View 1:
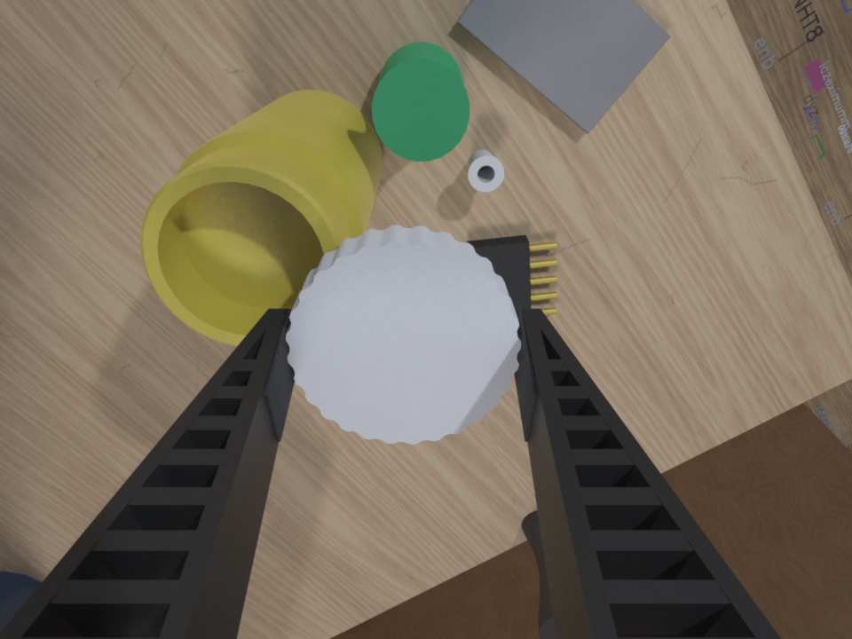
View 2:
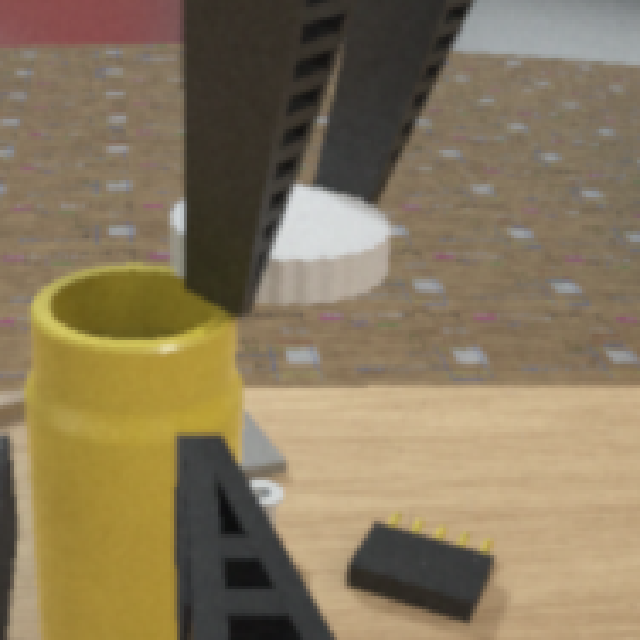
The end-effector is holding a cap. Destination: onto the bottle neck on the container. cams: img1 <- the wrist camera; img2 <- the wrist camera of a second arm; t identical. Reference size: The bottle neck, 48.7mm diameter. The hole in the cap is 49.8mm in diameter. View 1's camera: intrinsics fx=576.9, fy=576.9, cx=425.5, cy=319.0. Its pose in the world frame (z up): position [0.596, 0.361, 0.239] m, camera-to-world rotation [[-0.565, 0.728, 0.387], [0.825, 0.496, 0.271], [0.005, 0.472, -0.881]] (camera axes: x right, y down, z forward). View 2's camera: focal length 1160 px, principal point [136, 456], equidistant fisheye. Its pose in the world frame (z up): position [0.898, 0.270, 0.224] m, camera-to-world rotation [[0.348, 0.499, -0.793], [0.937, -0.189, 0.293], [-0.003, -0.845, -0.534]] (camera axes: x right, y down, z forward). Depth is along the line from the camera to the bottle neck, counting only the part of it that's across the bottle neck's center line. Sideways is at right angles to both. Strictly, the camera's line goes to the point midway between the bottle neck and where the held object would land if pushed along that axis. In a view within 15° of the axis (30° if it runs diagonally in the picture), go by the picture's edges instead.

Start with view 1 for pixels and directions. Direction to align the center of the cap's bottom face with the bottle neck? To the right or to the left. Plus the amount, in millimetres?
42.5 mm left
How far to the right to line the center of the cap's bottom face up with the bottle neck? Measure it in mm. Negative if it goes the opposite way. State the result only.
-42.5
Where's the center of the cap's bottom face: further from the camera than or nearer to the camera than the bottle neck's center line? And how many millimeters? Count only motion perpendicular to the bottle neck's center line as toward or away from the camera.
2.0 mm further
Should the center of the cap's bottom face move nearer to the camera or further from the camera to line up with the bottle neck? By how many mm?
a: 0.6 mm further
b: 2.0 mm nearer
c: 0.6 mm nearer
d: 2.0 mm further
b
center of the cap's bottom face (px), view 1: [405, 329]
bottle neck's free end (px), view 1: [242, 264]
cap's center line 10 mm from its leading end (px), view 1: [404, 349]
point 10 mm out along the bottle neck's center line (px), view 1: [230, 281]
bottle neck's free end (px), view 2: [133, 302]
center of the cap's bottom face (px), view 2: [278, 260]
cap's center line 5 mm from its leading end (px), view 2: [279, 241]
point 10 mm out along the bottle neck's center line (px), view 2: [133, 263]
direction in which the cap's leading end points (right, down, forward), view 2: [0.01, 0.85, 0.52]
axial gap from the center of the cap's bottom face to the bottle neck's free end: 1.9 mm
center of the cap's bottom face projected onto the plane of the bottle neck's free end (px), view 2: [278, 267]
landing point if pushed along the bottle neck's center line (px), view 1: [405, 326]
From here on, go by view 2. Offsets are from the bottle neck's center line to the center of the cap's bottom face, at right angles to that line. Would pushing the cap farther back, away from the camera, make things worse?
Yes
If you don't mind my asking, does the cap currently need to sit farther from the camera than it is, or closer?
closer
